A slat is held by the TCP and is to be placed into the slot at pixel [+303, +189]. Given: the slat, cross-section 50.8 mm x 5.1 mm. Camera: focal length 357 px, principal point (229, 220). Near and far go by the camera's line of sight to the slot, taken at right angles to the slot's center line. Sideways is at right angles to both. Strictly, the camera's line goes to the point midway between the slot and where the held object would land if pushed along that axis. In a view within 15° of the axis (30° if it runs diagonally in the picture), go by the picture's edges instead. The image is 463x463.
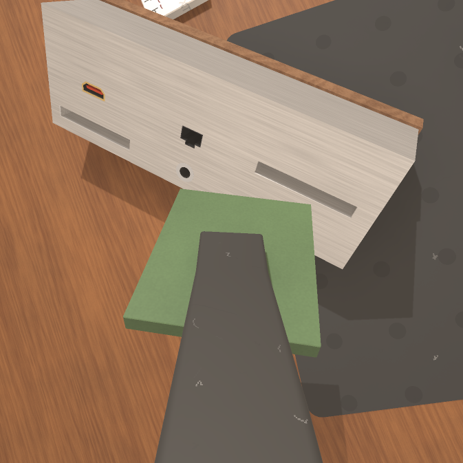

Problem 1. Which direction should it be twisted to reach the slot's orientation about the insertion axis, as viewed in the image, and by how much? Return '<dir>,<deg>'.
clockwise,11
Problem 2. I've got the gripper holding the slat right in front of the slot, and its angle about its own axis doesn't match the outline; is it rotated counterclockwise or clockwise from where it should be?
It's rotated 11° counterclockwise from where it should be.
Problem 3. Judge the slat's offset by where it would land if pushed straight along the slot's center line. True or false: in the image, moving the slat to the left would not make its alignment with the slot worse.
False
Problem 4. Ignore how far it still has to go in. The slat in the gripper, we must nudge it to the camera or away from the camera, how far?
Away from the camera, 7.0 mm.
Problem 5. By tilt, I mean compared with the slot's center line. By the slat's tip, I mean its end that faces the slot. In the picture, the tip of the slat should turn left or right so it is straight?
right
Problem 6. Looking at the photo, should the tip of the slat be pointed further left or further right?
It should be pointed further right.
